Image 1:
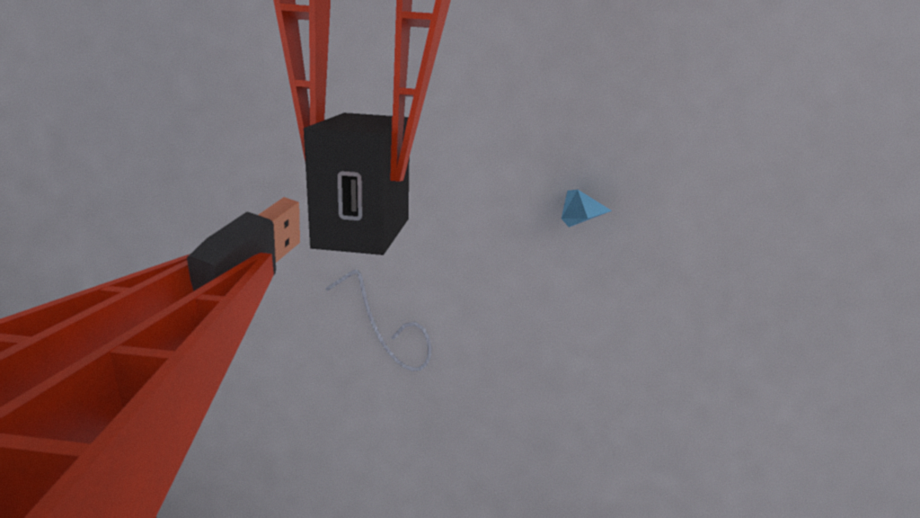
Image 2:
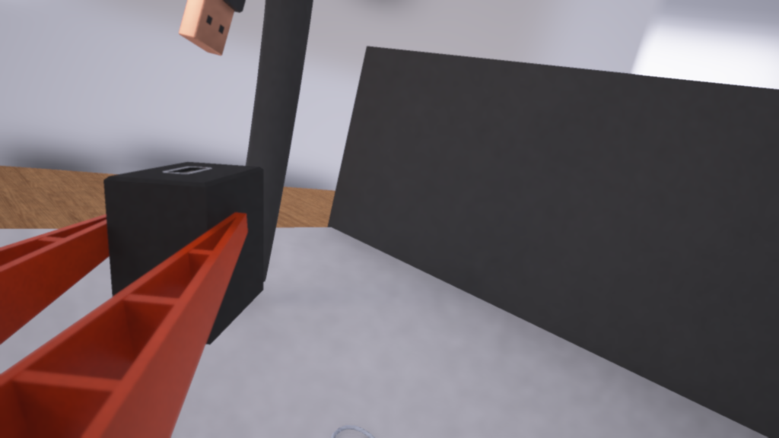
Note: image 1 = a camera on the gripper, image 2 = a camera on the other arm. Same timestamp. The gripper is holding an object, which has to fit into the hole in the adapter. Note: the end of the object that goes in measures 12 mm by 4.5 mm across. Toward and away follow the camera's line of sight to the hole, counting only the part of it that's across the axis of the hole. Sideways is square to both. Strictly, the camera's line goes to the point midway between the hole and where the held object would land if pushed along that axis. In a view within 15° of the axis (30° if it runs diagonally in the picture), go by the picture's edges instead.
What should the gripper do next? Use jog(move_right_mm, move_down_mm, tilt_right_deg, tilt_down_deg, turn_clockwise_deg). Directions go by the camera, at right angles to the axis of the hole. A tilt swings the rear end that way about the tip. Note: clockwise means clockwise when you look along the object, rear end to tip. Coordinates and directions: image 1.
jog(5.0, 1.9, 13, -10, -8)
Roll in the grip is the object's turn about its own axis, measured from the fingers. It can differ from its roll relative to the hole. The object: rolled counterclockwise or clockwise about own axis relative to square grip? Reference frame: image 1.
Clockwise
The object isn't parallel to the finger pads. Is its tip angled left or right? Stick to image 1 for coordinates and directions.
Right
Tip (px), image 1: (292, 220)
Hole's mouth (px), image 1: (349, 196)
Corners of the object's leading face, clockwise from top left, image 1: (283, 196), (299, 201), (300, 242), (285, 237)
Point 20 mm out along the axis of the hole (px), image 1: (327, 215)
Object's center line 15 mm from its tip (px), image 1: (254, 249)
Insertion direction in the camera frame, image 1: [0.12, -0.37, 0.92]
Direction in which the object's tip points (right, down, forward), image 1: [0.33, -0.50, 0.80]
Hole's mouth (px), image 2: (188, 170)
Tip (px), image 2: (201, 45)
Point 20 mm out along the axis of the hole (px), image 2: (185, 90)
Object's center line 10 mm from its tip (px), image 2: (212, 5)
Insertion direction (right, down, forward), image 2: [-0.06, 0.97, 0.22]
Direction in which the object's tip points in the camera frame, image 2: [-0.29, 0.96, 0.05]
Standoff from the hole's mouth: 30.7 mm
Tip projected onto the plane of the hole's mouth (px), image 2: (204, 172)
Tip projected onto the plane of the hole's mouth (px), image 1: (333, 189)
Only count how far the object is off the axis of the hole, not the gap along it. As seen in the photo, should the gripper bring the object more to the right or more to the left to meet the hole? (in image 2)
It should bring it more to the left.
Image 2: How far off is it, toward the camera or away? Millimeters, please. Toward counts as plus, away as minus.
+3.7 mm
